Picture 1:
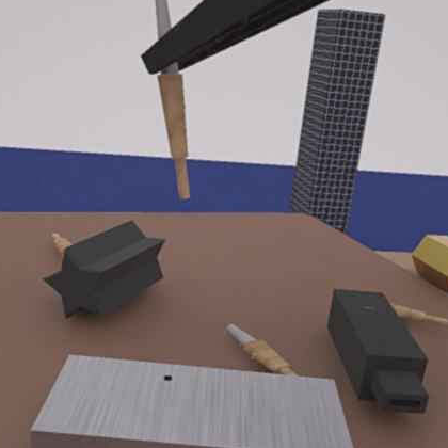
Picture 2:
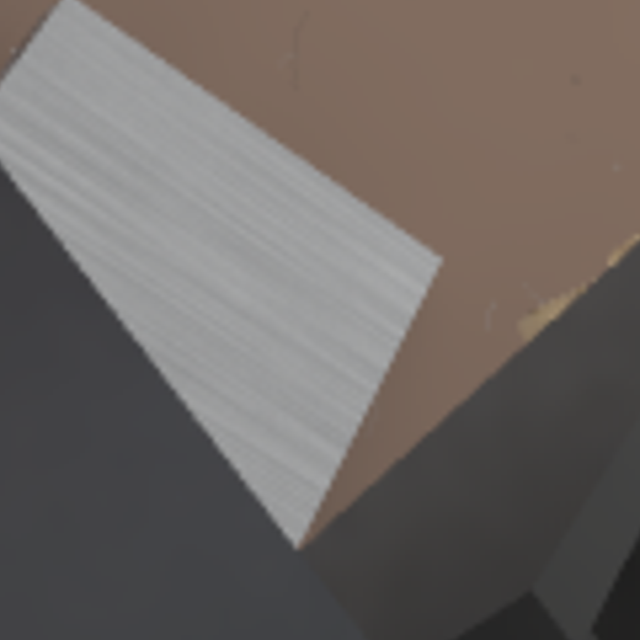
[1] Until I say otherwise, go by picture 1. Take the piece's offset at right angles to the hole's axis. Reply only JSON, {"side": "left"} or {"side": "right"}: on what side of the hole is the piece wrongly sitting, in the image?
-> {"side": "right"}
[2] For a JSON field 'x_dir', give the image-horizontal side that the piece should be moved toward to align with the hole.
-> left
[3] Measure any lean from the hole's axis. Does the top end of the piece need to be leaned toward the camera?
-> Yes
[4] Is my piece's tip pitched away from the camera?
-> No.
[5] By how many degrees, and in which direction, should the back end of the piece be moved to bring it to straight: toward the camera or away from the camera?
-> 8°, toward the camera
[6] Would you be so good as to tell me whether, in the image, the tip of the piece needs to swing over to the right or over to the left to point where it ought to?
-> It needs to swing 11° over to the left.
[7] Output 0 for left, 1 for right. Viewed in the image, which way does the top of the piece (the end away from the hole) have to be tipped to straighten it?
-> 1
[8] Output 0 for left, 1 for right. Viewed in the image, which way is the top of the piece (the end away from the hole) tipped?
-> 0
